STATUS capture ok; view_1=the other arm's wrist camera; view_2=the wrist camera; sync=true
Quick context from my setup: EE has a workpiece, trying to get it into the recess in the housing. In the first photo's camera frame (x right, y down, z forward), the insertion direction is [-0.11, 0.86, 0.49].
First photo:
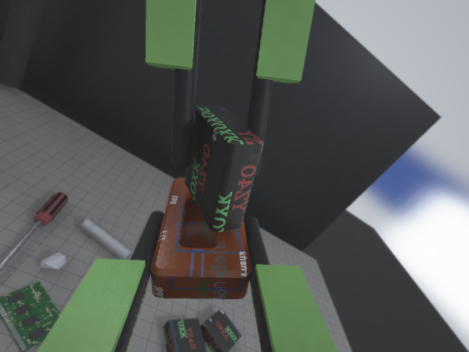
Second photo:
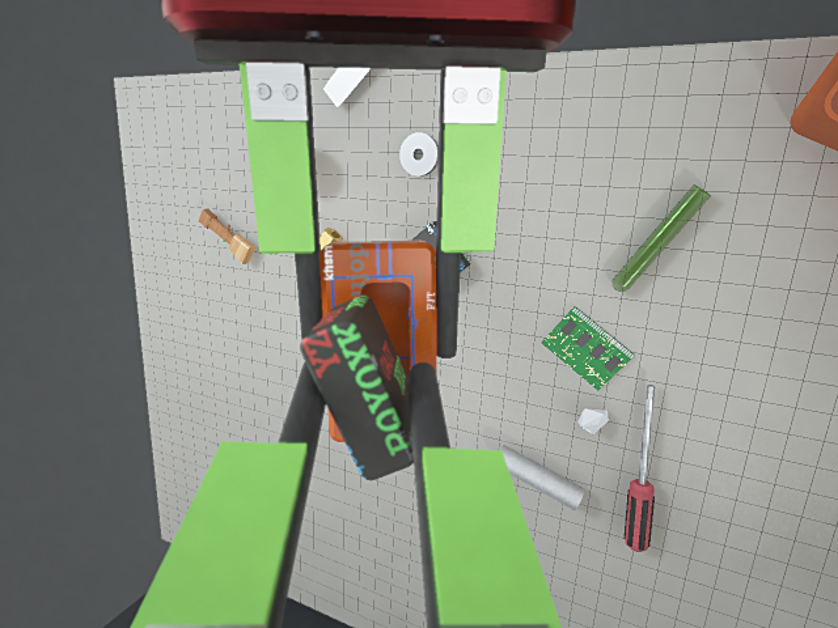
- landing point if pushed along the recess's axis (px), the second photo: [374, 352]
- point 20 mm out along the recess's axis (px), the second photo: [387, 360]
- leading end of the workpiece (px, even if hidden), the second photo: [374, 356]
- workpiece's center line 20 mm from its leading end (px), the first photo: [216, 170]
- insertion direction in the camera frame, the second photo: [-0.08, -0.20, 0.98]
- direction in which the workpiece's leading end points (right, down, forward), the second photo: [0.00, -0.20, 0.98]
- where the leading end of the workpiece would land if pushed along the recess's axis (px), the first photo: [209, 212]
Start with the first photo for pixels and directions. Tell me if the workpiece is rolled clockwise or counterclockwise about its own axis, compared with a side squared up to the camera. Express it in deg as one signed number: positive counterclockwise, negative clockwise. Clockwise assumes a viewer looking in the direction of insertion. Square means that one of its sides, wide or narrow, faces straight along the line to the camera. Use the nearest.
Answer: 27
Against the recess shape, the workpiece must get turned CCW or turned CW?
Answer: CW
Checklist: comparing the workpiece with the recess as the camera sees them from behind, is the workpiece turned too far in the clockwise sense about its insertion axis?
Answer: No
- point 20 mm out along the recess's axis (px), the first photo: [202, 183]
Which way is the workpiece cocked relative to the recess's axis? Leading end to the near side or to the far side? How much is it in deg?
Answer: 0°
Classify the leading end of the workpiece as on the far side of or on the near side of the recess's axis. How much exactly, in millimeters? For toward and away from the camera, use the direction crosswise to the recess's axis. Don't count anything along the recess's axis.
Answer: 2.8 mm to the far side
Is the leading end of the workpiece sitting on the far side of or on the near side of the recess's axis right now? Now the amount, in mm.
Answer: 2.8 mm to the far side
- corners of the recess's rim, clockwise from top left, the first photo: [186, 190], [217, 191], [218, 248], [177, 247]
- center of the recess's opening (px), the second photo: [386, 344]
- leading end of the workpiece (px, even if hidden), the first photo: [210, 203]
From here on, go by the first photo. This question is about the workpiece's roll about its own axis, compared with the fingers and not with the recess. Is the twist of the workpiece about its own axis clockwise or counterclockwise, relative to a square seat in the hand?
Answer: counterclockwise
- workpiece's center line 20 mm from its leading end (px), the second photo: [368, 374]
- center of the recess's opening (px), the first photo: [200, 215]
